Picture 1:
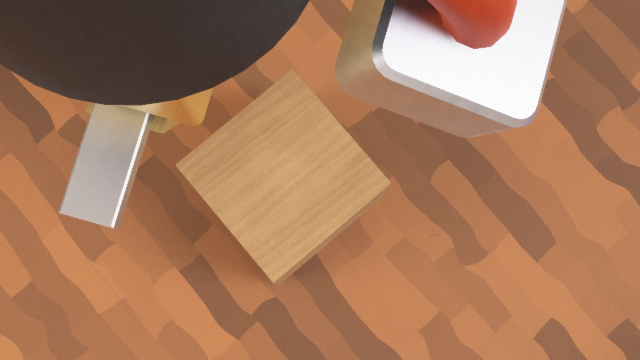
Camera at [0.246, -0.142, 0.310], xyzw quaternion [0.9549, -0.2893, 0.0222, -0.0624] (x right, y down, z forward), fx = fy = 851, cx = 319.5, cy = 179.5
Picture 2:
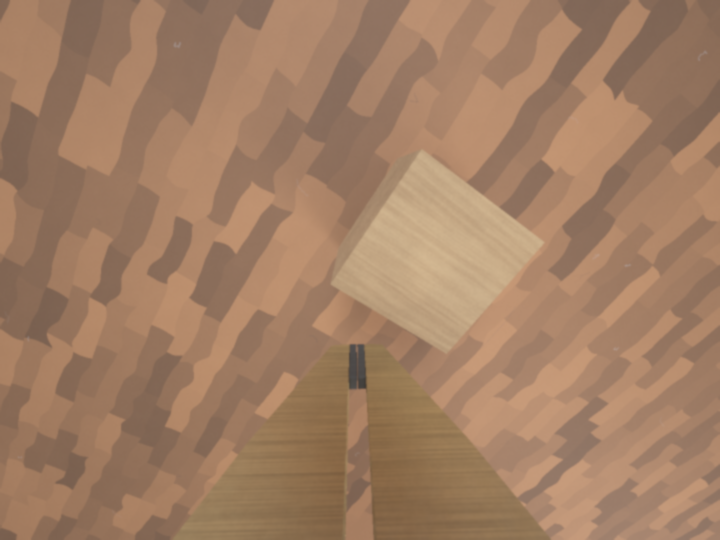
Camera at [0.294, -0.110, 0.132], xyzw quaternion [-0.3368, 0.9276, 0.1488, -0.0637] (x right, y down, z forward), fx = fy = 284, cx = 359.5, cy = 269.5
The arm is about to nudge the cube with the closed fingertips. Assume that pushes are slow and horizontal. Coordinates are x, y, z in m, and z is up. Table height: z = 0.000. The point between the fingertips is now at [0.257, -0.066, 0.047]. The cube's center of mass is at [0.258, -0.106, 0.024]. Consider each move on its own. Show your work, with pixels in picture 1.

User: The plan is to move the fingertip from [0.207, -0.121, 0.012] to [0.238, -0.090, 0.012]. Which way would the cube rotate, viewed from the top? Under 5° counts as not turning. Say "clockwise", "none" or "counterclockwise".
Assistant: Center of mass: [285, 183]
Path: [187, 304] to [216, 182]
Looking along the push, its line passes 0.025 m left of the center of mass.
Pushing on the left turns it clockwise.
Answer: clockwise

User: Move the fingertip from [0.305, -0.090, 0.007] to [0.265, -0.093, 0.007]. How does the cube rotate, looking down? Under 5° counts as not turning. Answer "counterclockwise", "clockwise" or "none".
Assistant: Center of mass: [285, 183]
Path: [370, 83] to [282, 148]
Looking along the push, its line passes 0.013 m right of the center of mass.
Pushing on the right turns it counterclockwise.
Answer: counterclockwise

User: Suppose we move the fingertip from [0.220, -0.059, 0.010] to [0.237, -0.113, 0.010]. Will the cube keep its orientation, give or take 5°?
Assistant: Center of mass: [285, 183]
Path: [126, 137] to [248, 237]
Looking along the push, its line passes 0.022 m right of the center of mass.
Pushing on the right turns it counterclockwise.
Answer: No

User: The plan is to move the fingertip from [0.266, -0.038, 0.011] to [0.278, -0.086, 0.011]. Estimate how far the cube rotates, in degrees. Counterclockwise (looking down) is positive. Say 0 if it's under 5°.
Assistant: Center of mass: [285, 183]
Path: [201, 20] to [303, 111]
Looking along the push, its line passes 0.024 m left of the center of mass.
Pushing on the left turns it clockwise.
Answer: -15

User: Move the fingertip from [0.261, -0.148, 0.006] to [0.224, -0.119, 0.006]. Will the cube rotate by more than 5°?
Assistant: Center of mass: [285, 183]
Path: [359, 282] to [227, 273]
Looking along the push, its line passes 0.031 m left of the center of mass.
Pushing on the left turns it clockwise.
Answer: Yes.
